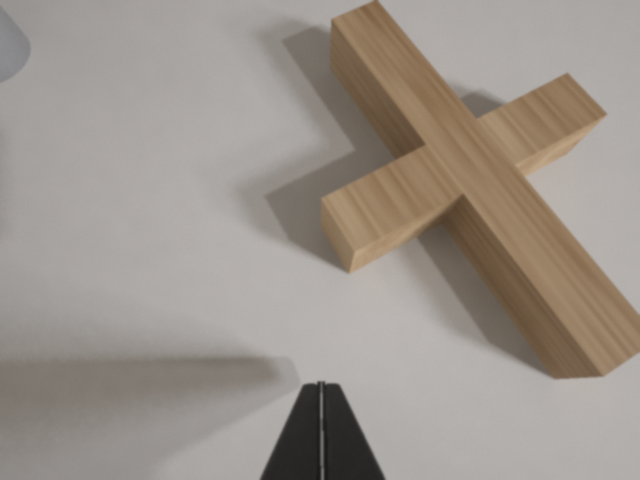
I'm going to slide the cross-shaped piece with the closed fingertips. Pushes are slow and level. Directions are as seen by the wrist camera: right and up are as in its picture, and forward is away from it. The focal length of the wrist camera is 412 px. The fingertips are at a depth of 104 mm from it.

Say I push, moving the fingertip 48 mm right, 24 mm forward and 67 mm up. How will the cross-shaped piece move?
It slides along with almost no turn.
